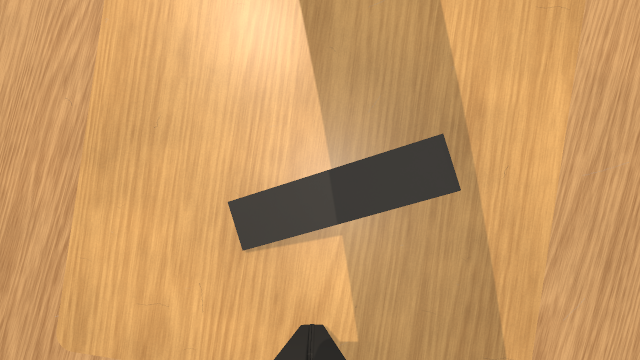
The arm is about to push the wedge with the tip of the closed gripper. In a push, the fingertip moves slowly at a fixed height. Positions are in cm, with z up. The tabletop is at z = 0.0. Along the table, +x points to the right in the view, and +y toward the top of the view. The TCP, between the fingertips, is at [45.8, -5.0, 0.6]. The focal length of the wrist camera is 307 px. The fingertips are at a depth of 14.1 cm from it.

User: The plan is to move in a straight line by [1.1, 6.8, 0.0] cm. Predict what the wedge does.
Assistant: It slides, and turns clockwise by about 25° (seen from above).

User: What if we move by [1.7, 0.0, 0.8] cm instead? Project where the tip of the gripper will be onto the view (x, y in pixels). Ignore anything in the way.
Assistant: [349, 339]
